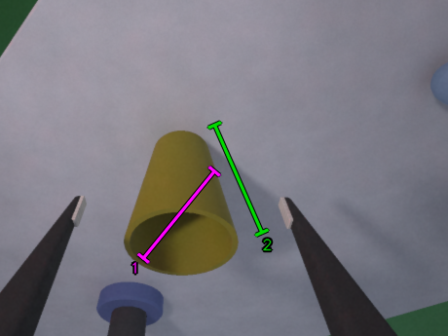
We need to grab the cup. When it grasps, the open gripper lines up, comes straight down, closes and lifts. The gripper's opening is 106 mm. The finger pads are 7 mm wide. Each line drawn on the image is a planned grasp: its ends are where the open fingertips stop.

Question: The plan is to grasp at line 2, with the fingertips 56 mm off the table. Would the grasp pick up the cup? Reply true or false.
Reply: false
